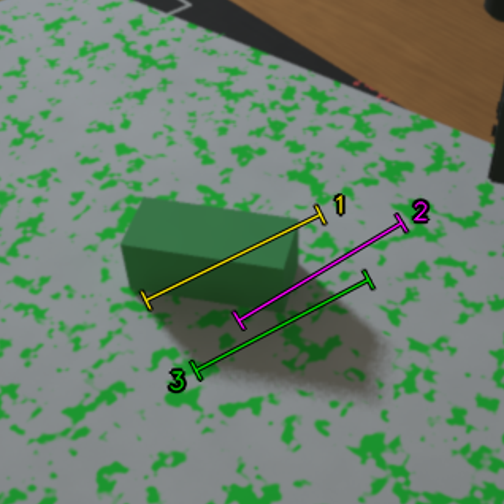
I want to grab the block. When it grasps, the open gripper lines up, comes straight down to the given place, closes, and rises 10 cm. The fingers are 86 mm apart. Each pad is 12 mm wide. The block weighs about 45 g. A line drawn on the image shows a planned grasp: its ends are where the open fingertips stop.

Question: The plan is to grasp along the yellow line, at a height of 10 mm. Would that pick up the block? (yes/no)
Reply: yes
